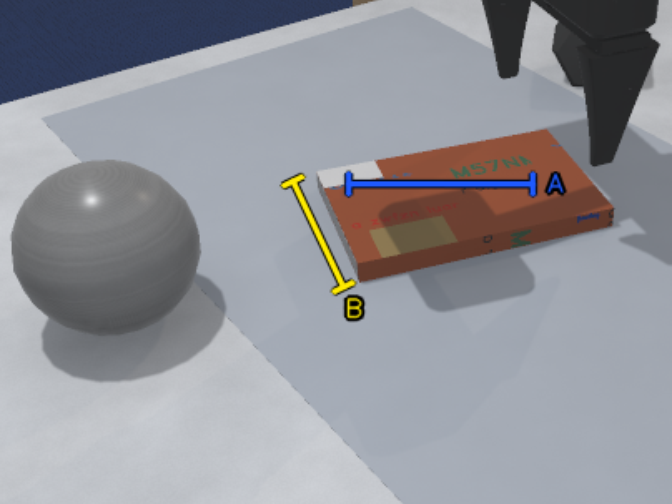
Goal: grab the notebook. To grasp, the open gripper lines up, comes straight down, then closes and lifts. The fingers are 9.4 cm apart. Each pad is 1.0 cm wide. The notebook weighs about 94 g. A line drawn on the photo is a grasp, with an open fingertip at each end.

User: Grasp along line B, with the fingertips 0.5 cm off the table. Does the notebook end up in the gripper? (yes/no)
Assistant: no
